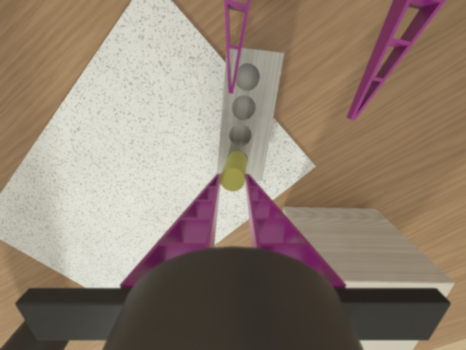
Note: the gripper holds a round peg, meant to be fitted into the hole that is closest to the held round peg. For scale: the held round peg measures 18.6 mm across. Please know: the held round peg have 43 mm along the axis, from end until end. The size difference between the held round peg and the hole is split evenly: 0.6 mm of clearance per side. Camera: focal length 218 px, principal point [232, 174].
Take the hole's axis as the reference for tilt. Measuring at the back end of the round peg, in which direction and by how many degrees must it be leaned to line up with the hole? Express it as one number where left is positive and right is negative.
-5°
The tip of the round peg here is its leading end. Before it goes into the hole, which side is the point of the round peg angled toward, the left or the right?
It's angled toward the right.
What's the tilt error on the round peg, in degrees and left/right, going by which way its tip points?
5° right
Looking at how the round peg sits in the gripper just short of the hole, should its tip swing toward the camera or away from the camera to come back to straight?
Its tip should swing 3° toward the camera.
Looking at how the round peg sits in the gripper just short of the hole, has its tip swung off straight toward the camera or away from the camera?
Its tip has swung 3° away from the camera.
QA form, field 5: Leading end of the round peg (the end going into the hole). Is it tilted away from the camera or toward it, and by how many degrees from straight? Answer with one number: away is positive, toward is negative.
3°
